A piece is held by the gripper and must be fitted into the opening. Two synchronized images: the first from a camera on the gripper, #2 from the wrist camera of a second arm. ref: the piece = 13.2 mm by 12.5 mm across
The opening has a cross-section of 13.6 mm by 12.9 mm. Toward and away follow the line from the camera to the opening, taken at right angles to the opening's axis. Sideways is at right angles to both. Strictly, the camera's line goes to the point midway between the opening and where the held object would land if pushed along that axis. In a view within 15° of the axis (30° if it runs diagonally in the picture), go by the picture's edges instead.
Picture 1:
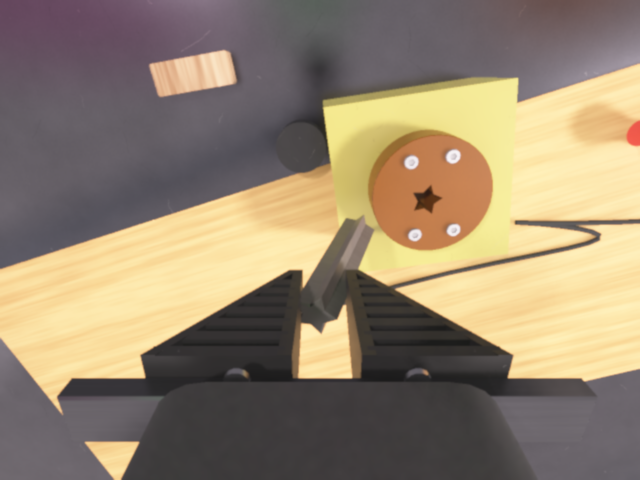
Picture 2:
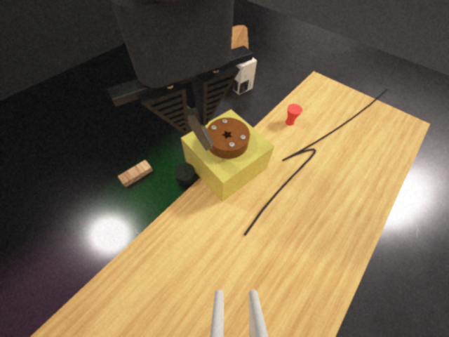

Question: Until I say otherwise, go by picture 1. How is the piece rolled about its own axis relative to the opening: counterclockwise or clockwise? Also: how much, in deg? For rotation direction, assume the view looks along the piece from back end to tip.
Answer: Clockwise, 8°

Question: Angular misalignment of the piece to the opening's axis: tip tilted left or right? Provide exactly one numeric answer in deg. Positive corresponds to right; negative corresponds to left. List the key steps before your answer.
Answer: Tip at (358, 227)
50 mm back along its center line: (326, 291)
If it were straight, that would be at (373, 287)
The difference has a component of 44.4 px left
At about 3.16 px/mm, that's 44.4 / 3.16 = 14.1 mm
Its back end leans asin(14.1 / 50) = 16° that way, so its tip points right
Final answer: 16

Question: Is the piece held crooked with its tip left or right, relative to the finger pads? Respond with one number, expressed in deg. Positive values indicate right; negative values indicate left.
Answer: 17

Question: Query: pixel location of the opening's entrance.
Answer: (426, 200)

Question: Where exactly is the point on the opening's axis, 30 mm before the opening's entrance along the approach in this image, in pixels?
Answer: (447, 224)

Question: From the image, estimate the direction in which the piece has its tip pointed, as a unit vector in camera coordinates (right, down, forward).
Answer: [0.29, -0.43, 0.85]

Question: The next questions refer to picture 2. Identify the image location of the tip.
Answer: (208, 145)

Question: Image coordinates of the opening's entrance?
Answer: (227, 134)

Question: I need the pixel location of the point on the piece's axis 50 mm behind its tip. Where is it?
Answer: (193, 120)

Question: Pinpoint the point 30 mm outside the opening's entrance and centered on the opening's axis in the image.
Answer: (228, 115)

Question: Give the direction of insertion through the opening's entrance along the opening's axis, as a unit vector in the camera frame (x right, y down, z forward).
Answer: [-0.03, 0.54, 0.84]

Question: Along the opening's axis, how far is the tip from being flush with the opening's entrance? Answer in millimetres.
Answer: 8.2 mm

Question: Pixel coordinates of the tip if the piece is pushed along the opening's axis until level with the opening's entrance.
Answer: (208, 150)

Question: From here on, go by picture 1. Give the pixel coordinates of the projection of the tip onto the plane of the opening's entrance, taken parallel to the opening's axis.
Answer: (357, 220)

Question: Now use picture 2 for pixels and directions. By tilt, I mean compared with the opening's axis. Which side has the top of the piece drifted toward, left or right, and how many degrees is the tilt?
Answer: Left, 13°

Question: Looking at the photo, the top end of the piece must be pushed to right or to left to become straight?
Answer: right
